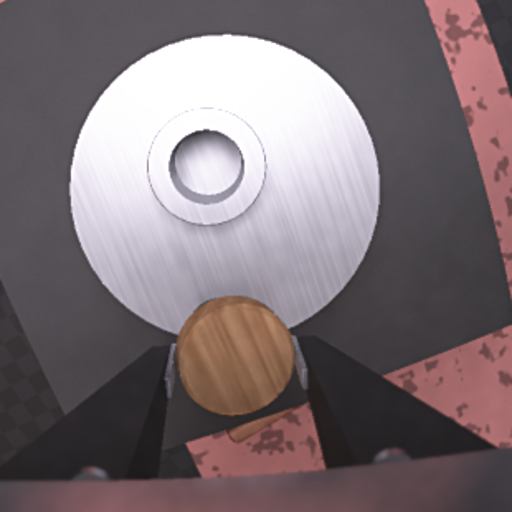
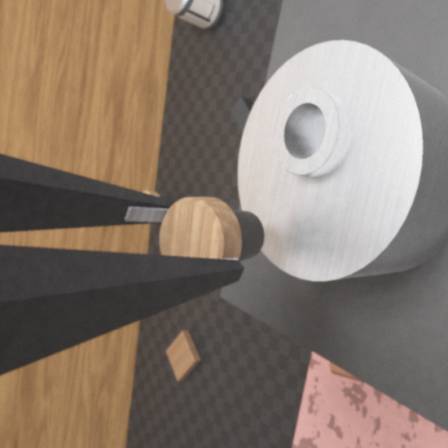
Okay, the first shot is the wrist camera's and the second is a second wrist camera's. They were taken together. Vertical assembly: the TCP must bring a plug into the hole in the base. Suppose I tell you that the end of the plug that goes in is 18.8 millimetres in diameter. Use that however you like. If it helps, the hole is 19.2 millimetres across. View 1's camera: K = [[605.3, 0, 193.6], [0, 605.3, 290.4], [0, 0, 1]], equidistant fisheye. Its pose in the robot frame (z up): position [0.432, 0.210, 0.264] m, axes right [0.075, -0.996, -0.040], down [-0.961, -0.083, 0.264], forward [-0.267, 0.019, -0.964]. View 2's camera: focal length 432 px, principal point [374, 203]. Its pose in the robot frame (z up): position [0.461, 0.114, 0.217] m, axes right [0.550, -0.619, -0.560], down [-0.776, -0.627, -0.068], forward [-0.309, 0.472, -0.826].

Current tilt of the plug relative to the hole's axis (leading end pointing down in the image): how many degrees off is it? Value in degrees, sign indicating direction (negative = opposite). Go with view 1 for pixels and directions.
1
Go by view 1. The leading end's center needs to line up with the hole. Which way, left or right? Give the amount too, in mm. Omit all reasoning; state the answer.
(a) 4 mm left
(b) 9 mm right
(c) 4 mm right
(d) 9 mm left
a
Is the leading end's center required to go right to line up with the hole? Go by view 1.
No
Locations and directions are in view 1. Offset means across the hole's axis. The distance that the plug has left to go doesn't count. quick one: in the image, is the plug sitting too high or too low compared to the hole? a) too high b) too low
b
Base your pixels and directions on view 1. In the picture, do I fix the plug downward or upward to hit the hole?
Fix it upward in the picture.
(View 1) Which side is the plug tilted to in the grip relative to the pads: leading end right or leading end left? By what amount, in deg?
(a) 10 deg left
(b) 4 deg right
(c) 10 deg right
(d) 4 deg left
a
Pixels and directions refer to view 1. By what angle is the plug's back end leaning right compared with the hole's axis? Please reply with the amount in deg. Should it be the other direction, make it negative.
10
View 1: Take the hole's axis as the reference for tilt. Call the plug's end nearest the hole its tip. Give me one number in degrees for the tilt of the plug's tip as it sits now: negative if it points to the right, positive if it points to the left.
+10°
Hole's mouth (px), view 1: [206, 166]
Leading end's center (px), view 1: [219, 328]
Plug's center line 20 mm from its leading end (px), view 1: [235, 356]
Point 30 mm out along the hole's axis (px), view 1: [203, 176]
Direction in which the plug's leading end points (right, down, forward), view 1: [-0.14, -0.25, 0.96]
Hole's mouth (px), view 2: [303, 130]
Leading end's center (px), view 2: [245, 234]
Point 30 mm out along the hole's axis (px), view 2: [228, 108]
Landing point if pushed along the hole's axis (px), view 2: [257, 234]
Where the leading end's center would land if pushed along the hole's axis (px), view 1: [219, 322]
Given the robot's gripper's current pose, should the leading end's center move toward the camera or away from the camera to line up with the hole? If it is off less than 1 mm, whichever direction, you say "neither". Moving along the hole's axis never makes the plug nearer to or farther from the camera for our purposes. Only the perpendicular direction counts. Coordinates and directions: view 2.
Toward
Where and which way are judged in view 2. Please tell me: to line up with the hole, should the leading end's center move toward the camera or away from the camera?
Toward
